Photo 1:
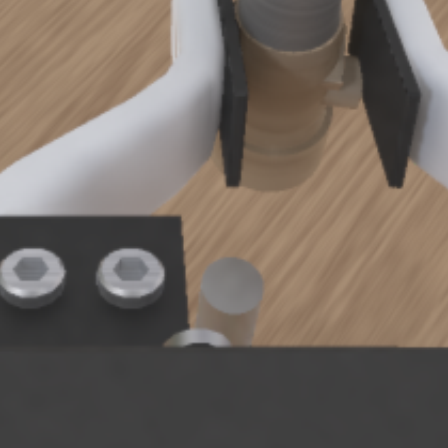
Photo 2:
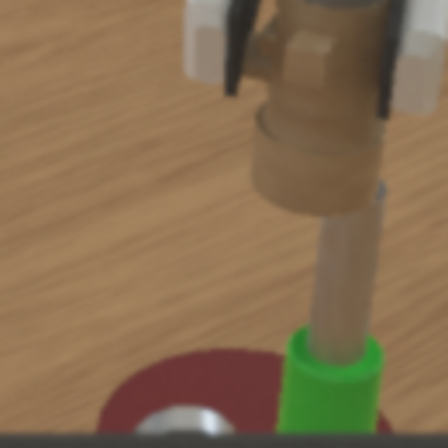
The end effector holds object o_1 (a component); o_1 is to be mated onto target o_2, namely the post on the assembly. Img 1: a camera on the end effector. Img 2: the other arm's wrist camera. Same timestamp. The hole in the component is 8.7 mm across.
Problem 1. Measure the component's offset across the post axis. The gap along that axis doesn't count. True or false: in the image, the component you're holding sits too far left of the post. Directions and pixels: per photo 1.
False
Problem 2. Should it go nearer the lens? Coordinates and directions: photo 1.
Yes
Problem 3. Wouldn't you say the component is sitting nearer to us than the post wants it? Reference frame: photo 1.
No
